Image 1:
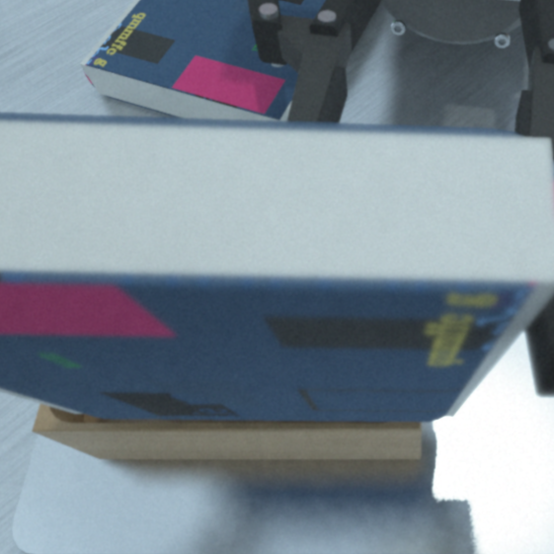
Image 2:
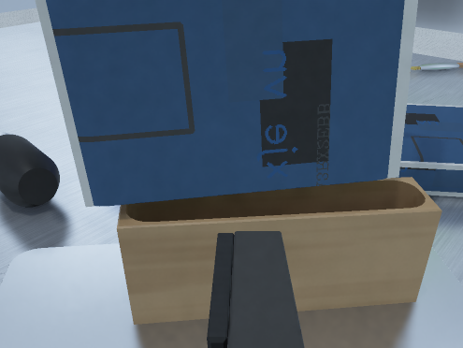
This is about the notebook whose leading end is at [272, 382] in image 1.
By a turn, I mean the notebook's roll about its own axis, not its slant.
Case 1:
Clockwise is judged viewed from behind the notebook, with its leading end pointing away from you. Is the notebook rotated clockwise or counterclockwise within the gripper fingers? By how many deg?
0 degrees
